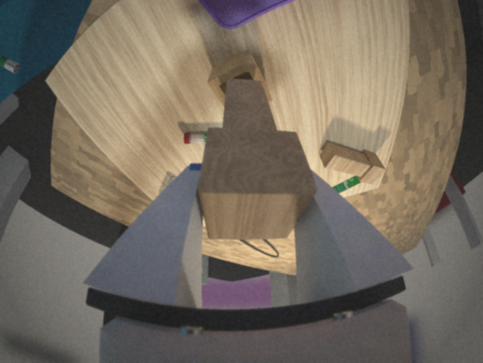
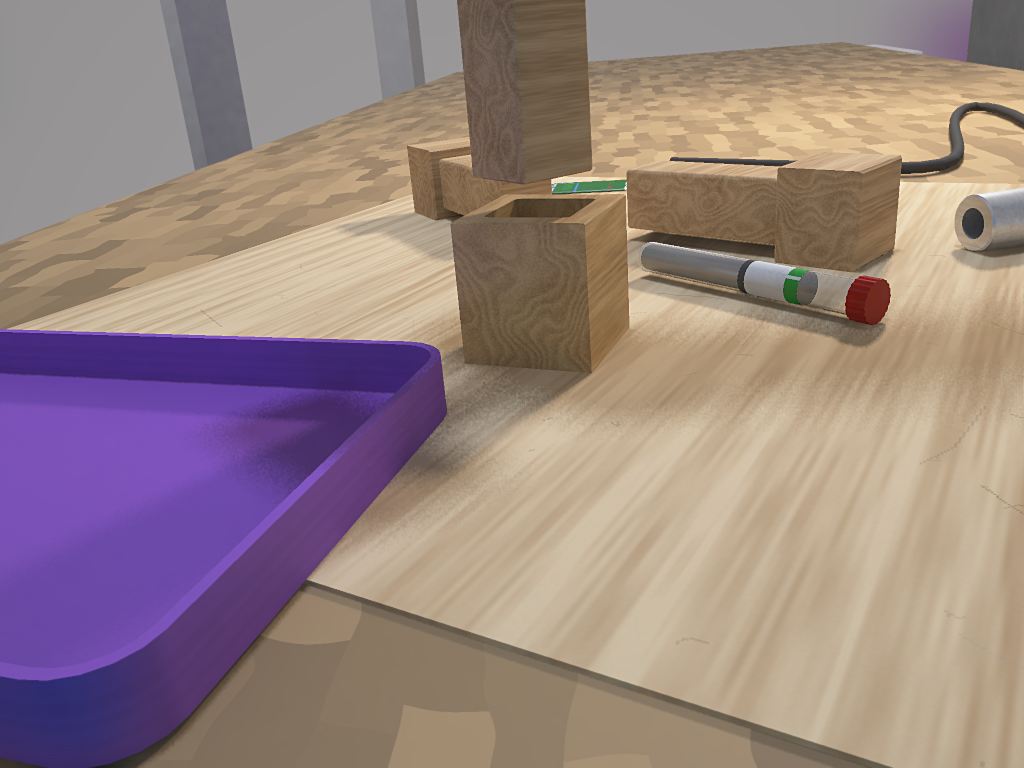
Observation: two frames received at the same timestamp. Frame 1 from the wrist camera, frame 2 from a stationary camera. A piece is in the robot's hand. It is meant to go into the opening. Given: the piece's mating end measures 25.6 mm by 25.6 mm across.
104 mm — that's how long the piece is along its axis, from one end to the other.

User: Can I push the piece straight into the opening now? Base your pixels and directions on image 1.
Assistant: No. Turn the piece 31° anticlockwise, as seen from its rear end. Move the piece 1.6 mm to the left and 1.0 mm away from the viewer. Then guide it straight in.
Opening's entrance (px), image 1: [240, 91]
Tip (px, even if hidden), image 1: [243, 94]
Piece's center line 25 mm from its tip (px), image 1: [244, 110]
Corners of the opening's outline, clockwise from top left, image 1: [218, 85], [248, 70], [262, 97], [234, 109]
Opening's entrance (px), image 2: [540, 207]
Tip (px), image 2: [532, 173]
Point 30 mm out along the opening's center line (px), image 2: [533, 100]
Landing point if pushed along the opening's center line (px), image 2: [534, 207]
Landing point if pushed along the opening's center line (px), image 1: [242, 89]
